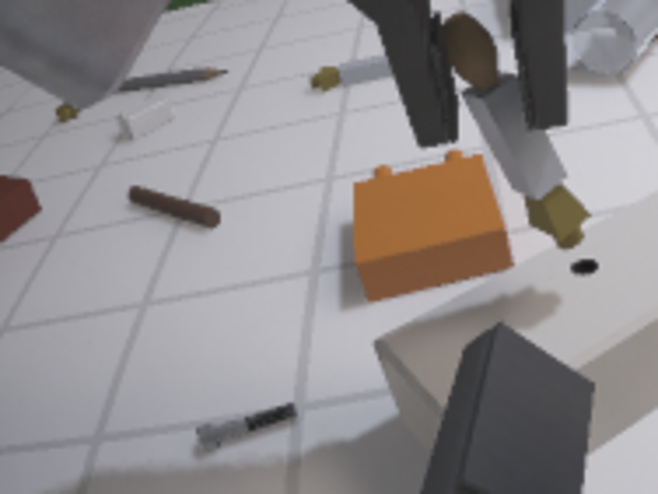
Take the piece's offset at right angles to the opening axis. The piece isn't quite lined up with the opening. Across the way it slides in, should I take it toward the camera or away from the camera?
away

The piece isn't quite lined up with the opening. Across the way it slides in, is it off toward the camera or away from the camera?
toward

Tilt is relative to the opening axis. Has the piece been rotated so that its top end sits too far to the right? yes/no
no

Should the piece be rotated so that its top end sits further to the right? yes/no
yes

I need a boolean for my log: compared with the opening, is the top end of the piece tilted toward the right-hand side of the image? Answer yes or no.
no

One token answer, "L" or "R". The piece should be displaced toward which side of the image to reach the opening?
R

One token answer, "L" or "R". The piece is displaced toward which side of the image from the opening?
L
